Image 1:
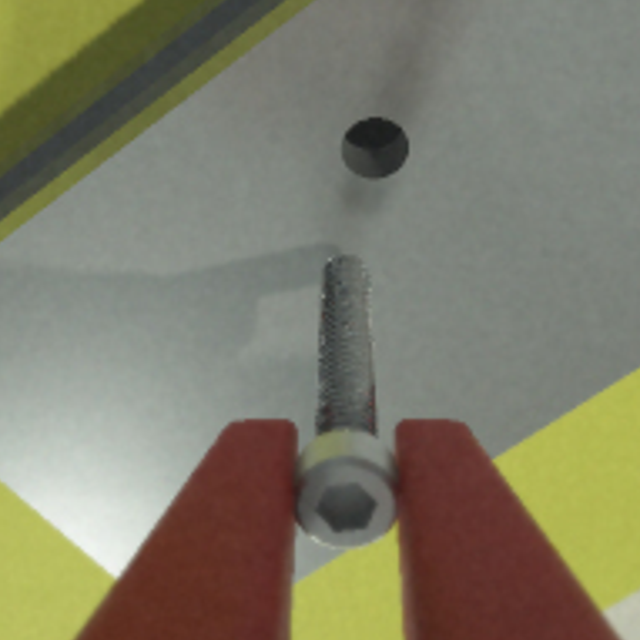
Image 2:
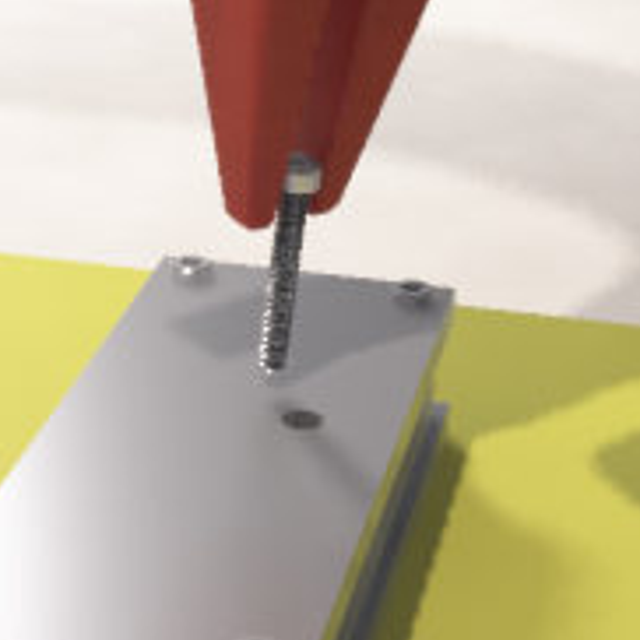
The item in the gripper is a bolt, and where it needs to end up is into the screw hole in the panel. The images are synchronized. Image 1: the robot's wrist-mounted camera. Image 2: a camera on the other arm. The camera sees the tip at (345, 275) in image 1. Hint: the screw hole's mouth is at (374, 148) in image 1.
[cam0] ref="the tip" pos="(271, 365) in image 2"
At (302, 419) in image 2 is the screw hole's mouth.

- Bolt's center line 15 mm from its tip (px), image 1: (345, 372)
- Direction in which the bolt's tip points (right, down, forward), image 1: [0.01, -0.29, 0.96]
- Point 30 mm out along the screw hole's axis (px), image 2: (309, 202)
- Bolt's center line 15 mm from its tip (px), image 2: (284, 264)
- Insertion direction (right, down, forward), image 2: [-0.02, 0.94, 0.33]
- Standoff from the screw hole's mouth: 3.2 mm
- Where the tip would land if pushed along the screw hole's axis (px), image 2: (270, 387)
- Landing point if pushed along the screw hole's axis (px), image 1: (344, 254)
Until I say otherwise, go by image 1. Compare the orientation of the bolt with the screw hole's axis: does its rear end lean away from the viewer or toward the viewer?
Toward
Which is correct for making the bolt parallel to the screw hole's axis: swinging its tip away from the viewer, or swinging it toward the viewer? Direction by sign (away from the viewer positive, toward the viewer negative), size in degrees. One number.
-6.7
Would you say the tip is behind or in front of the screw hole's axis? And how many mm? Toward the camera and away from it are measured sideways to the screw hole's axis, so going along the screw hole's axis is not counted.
Behind, 9.4 mm
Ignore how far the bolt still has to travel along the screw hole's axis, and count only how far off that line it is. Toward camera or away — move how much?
9.4 mm toward the camera.
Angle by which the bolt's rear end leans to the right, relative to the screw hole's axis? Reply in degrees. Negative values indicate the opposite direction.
-1.2
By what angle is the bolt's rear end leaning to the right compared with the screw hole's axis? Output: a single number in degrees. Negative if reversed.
-1.2
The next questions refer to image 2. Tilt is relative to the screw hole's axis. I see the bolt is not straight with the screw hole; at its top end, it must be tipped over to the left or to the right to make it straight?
It must be tipped to the left.
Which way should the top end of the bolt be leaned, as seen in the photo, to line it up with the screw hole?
Left
